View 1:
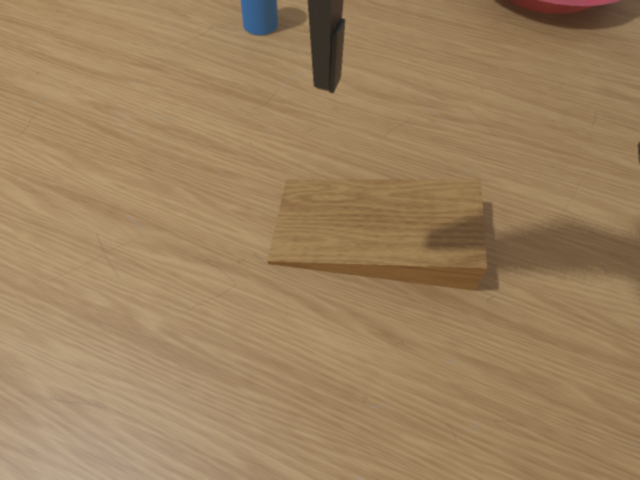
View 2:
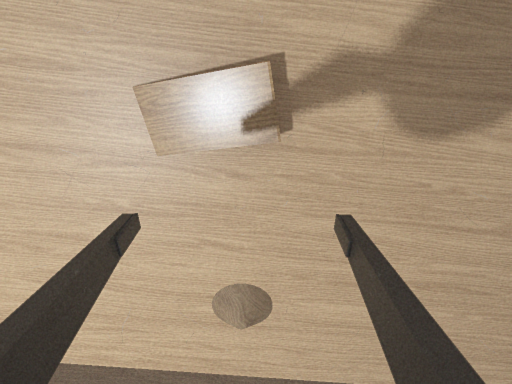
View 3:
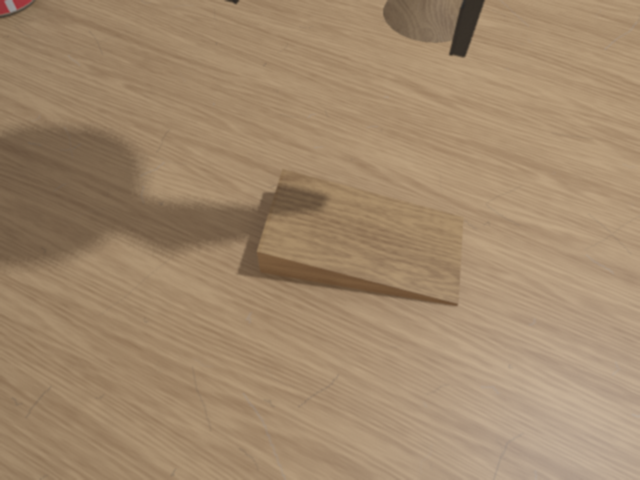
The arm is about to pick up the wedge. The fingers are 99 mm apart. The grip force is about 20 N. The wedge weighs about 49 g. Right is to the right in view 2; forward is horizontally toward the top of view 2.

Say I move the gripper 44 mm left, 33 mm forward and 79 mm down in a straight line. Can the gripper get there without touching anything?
Yes.
